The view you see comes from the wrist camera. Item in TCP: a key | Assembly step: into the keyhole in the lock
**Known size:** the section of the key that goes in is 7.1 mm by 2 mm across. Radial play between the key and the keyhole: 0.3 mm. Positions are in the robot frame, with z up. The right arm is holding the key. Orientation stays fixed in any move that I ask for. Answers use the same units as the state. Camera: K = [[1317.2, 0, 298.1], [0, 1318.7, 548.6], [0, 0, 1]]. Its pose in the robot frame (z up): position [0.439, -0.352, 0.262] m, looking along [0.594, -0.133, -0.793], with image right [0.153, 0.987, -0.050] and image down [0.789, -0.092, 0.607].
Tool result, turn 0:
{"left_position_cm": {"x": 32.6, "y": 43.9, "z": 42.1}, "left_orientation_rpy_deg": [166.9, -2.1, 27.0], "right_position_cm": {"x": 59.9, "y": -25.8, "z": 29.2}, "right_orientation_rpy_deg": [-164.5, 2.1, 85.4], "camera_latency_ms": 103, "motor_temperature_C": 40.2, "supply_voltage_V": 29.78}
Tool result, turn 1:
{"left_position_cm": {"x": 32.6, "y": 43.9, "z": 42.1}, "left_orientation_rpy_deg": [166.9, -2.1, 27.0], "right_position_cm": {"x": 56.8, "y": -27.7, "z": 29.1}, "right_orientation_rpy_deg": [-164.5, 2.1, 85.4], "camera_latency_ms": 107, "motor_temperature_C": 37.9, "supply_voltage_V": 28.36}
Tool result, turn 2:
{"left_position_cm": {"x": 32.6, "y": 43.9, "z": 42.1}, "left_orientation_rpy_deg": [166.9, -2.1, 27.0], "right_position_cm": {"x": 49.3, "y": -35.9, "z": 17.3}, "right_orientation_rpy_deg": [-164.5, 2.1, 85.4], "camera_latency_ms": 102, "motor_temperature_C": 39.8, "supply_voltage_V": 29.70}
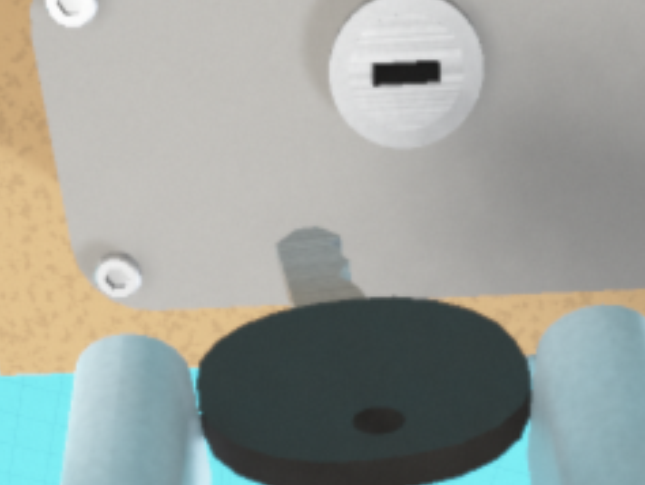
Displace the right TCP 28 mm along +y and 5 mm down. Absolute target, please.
{"x": 49.3, "y": -33.1, "z": 16.8}
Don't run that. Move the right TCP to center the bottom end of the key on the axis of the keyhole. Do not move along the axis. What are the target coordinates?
{"x": 48.7, "y": -34.8, "z": 17.3}
